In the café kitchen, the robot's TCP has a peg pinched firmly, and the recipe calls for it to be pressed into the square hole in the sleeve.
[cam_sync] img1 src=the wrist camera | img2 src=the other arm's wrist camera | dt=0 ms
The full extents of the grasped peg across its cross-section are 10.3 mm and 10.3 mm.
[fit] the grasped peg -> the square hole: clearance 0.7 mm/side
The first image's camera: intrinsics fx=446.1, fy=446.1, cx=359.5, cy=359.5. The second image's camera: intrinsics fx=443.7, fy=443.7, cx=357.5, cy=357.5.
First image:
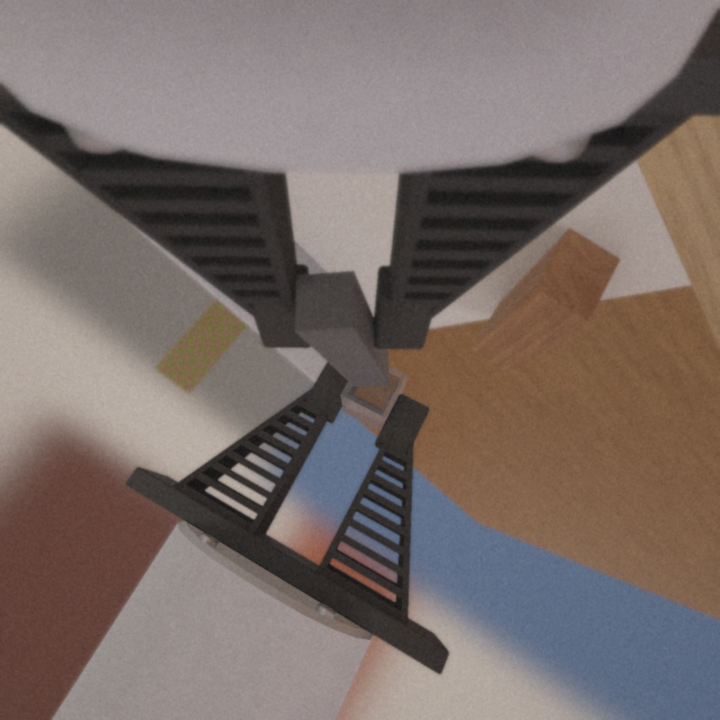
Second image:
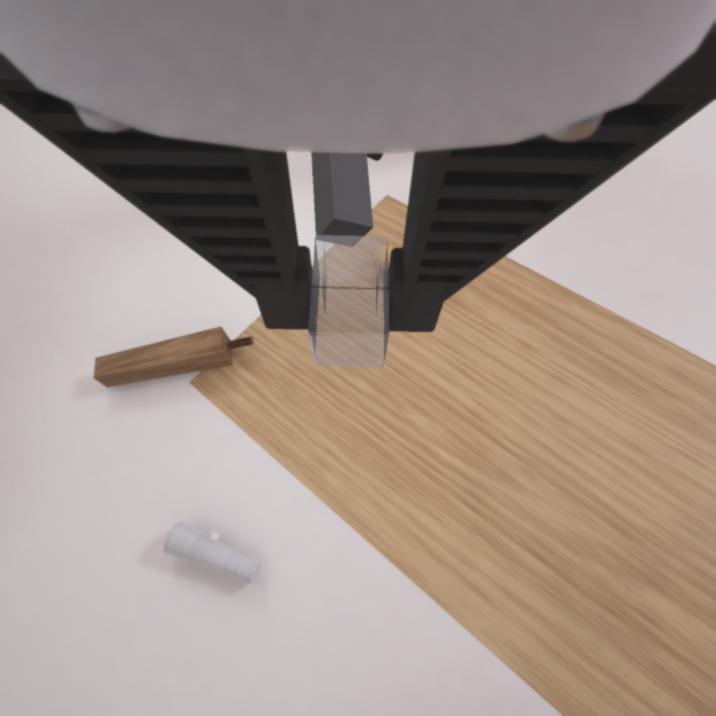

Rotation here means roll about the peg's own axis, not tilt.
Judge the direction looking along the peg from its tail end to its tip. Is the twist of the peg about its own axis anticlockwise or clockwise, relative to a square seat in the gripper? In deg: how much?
0.8° anticlockwise
